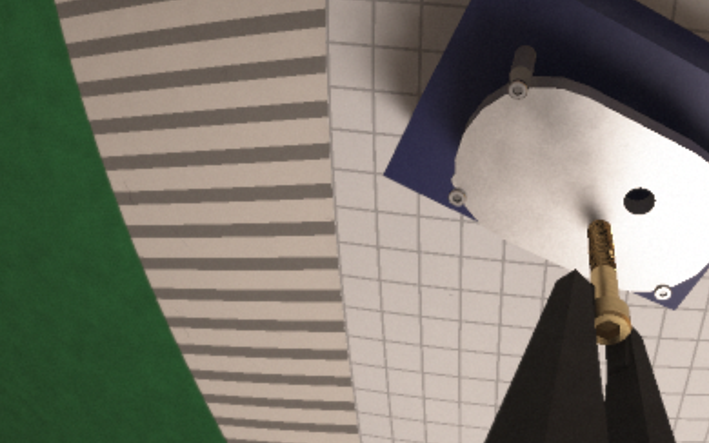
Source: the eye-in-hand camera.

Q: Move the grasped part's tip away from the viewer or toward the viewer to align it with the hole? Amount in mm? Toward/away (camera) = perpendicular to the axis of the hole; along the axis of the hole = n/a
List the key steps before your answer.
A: Tip at [599, 229], hole at [639, 201]
Gap along the axis ≈ 0.3 mm
Pushed straight in, it lands at [599, 228]
Its miss has a component of 24.3 px away from the viewer
Scale that way ≈ 3.64 px/mm
Offset = 24.3 / 3.64 = 6.7 mm
So: 6.7 mm toward

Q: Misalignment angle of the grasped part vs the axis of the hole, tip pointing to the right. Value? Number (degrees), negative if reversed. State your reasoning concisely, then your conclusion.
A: Tip at [599, 229]
30 mm back along its center line: [606, 313]
If it were straight, that would be at [602, 311]
The difference has a component of 4.2 px to the right
At about 5.01 px/mm, that's 4.2 / 5.01 = 0.8 mm
Its back end leans asin(0.8 / 30) = 2° that way, so its tip points to the left
So: -2
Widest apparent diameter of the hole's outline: 33 px
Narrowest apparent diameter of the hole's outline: 28 px
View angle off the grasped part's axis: 35°
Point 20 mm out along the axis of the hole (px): [645, 251]
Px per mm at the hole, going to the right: 4.4
